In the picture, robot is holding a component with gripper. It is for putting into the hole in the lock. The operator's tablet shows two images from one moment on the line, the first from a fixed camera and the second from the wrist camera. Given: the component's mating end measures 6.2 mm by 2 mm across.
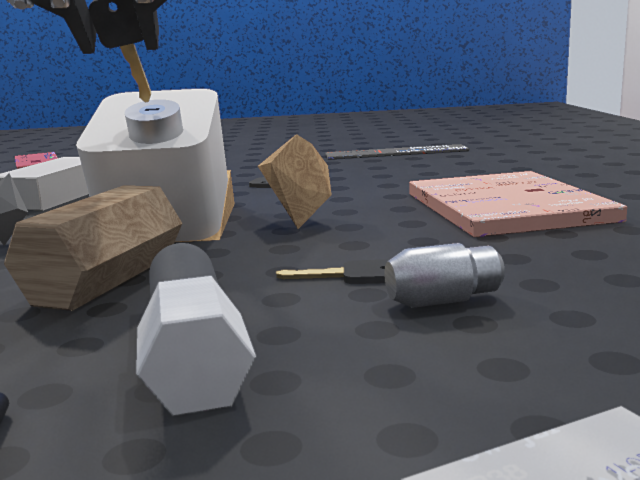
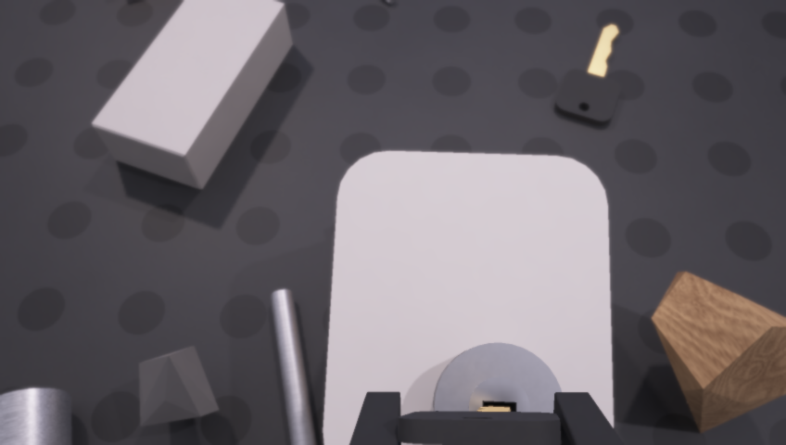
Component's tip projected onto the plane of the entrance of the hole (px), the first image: (148, 110)
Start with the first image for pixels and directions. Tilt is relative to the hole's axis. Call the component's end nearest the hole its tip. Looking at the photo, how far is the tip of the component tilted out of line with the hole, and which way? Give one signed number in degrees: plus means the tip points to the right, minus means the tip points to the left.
9°
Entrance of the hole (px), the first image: (152, 109)
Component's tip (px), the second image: (494, 412)
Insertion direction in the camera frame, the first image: [0.04, 0.84, 0.55]
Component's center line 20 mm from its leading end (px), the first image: (132, 60)
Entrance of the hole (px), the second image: (499, 408)
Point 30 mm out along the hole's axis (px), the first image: (140, 46)
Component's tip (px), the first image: (147, 101)
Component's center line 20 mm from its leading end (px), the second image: (488, 418)
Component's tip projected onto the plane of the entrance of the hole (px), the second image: (491, 410)
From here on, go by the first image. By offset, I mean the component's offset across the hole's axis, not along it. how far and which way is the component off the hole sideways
2 mm left
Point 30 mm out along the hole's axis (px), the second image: (522, 418)
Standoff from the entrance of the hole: 4 mm
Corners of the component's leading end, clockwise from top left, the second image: (489, 406), (499, 406), (499, 417), (489, 417)
